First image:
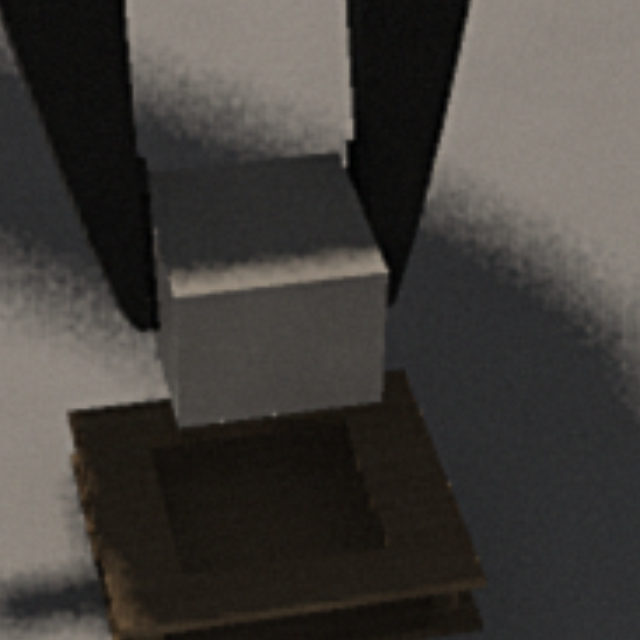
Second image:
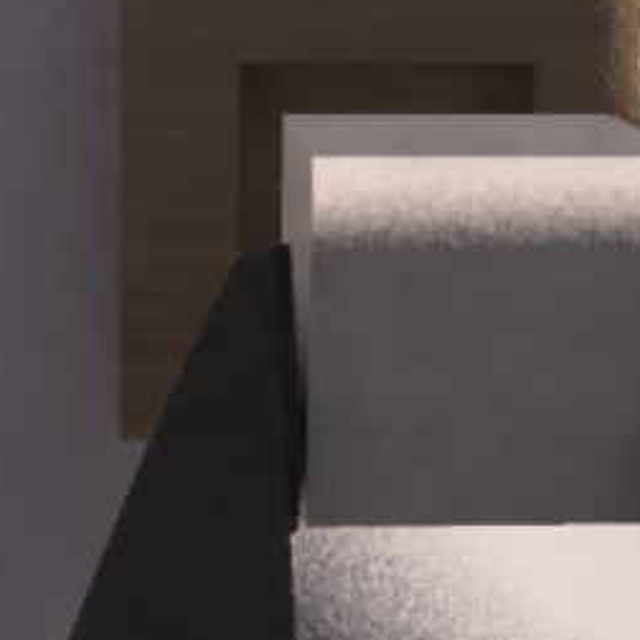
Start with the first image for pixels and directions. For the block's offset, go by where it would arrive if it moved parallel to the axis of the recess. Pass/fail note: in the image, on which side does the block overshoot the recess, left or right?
Left
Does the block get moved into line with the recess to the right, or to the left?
right
